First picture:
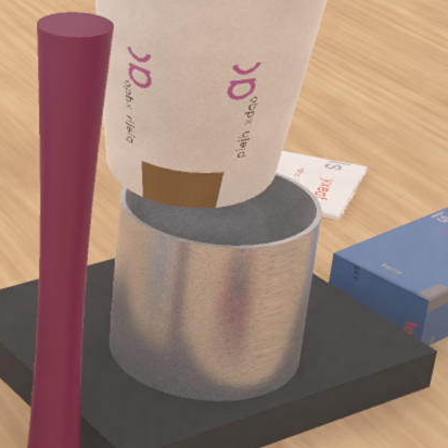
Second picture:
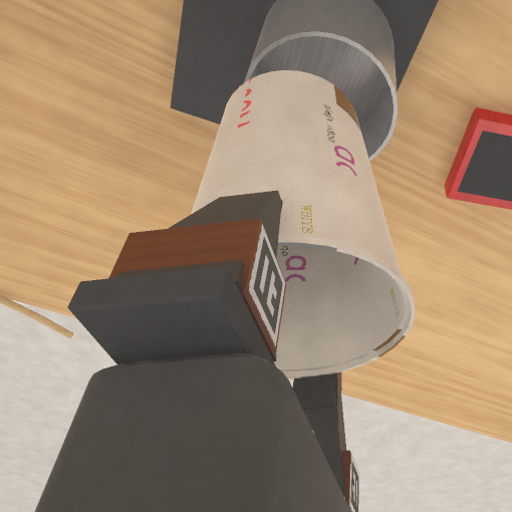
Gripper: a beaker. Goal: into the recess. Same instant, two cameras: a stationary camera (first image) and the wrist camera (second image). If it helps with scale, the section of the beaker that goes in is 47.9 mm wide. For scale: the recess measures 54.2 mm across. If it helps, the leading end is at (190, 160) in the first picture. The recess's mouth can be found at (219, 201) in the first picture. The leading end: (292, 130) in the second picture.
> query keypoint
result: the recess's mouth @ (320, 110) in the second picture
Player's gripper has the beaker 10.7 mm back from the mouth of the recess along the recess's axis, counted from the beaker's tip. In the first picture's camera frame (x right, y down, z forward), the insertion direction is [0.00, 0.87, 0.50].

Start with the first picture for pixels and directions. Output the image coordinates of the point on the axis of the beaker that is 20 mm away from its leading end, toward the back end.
(197, 99)

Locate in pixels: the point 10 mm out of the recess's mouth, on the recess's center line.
(223, 169)

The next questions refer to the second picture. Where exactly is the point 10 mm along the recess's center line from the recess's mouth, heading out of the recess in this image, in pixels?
(318, 125)

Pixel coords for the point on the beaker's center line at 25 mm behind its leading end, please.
(291, 179)

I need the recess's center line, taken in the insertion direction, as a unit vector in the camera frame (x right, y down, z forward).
[0.00, -0.74, 0.67]

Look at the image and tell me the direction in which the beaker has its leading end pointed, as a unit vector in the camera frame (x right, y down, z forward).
[-0.08, -0.82, 0.57]

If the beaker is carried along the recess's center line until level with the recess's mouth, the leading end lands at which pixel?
(295, 115)

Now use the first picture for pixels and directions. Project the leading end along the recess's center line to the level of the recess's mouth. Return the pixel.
(187, 194)

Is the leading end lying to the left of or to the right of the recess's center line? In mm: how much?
Left, 9.3 mm

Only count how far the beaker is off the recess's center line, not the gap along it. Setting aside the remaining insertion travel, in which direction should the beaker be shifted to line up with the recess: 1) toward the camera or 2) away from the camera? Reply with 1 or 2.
1

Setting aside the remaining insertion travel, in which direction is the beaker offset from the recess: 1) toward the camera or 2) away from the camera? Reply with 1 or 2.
2

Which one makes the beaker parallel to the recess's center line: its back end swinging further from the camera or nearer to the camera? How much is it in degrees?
Further, 8.7°

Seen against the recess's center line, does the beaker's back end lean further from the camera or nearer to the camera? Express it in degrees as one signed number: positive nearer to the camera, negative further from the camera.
8.7
